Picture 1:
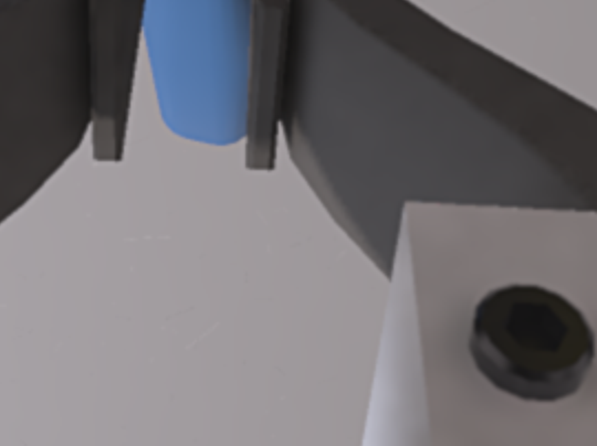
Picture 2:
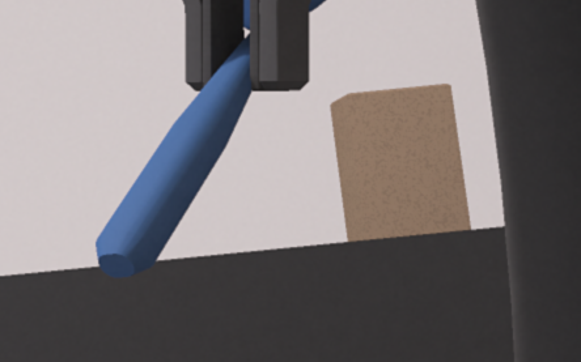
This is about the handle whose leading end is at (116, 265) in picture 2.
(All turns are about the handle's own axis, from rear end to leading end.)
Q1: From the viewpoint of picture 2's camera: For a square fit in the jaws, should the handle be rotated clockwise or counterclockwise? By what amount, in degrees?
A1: clockwise, 10°

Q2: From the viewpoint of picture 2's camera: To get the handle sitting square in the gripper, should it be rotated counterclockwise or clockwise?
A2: clockwise

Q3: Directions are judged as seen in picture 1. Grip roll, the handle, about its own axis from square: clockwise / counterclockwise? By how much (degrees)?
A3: clockwise, 10°
